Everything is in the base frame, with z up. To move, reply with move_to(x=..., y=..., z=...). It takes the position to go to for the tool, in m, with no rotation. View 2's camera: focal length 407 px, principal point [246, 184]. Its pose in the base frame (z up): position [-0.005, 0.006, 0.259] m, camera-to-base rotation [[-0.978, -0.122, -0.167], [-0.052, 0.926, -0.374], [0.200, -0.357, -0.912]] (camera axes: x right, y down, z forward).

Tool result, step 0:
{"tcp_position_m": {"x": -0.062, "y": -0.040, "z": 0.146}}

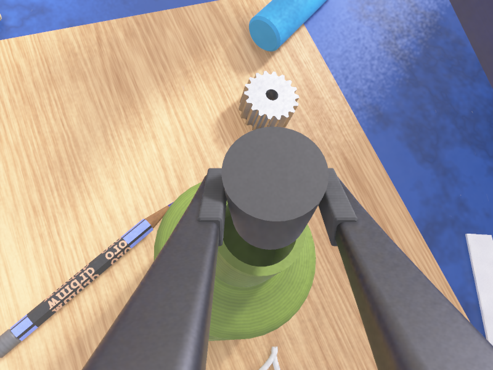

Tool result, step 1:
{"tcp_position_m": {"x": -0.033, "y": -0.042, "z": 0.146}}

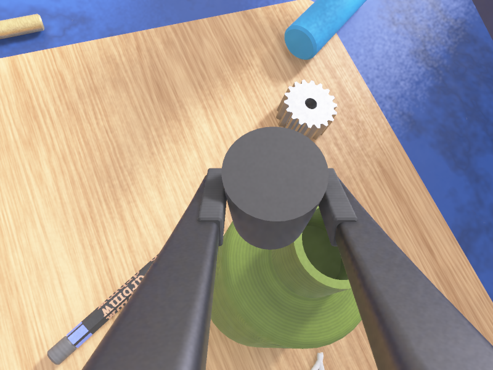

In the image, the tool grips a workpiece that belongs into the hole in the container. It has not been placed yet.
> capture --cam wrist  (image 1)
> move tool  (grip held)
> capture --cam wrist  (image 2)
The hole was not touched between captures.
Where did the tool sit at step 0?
{"x": -0.062, "y": -0.040, "z": 0.146}
